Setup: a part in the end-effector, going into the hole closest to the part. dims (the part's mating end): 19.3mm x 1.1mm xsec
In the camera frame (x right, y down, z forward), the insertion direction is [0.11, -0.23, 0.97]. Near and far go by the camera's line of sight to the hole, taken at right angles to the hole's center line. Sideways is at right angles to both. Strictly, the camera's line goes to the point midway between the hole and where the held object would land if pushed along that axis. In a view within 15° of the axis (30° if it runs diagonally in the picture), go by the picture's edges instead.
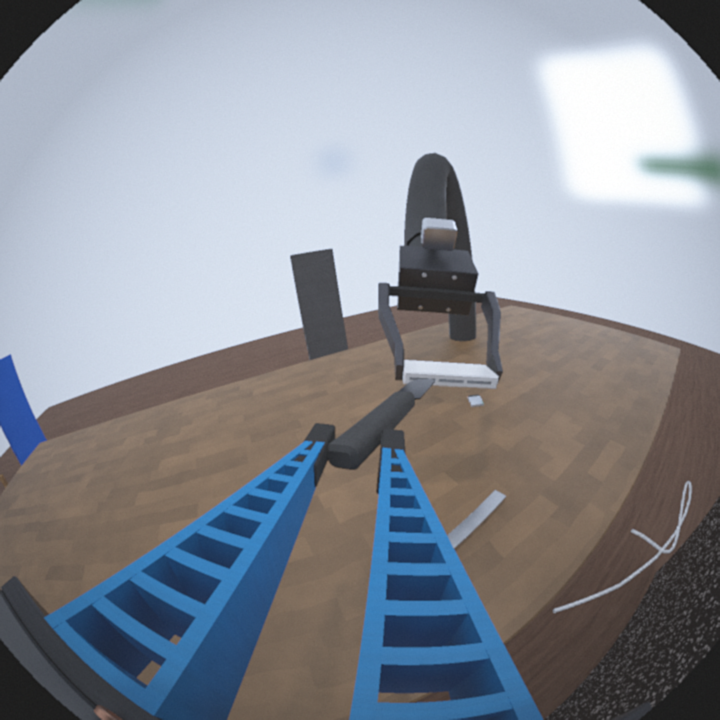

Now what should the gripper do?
Swing the part's back end 18.4° right and 9.3° away from the camera, pivoting on its leading end. Roll it 12.0° clockwise, as seen from its back end. Move the part 1.6 mm left and 1.7 mm away from the camera. Then slide it straight in.
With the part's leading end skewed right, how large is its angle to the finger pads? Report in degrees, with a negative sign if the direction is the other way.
20.5
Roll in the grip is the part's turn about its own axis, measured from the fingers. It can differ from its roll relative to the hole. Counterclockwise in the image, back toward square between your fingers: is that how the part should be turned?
No
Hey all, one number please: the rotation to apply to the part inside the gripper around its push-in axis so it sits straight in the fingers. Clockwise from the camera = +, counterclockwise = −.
11.8°
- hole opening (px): [422, 379]
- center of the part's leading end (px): [424, 379]
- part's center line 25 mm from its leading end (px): [415, 388]
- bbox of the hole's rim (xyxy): [409, 377, 436, 381]
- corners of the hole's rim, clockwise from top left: [409, 377], [436, 378], [435, 381], [409, 380]
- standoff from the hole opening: 6.0 mm
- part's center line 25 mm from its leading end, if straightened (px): [428, 390]
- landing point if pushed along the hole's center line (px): [423, 376]
